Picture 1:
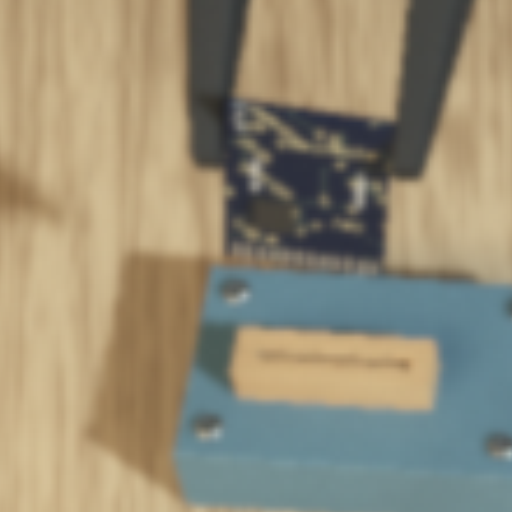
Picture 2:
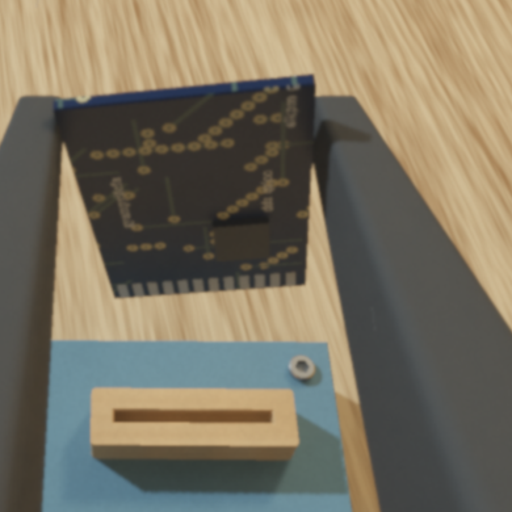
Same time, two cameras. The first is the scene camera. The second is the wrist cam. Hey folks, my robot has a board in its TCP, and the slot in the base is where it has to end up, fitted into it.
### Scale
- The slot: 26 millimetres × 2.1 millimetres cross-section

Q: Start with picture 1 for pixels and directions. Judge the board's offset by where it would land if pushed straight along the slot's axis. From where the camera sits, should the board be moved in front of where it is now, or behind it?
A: behind
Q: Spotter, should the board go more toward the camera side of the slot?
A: No
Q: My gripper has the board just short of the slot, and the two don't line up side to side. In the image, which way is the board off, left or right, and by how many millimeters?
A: Left, 1 mm
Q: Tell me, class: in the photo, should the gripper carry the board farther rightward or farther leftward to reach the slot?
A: It should carry it farther rightward.
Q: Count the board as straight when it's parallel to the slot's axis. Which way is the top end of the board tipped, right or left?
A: It's tipped right.
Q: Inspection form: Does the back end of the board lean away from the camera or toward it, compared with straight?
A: The back end leans 2.3° toward the camera.
